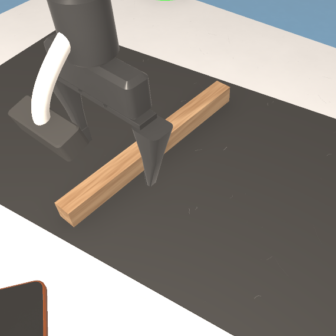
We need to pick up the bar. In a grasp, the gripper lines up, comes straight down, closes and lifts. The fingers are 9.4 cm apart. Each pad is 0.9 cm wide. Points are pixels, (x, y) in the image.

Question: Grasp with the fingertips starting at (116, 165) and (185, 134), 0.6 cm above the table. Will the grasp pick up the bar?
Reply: No
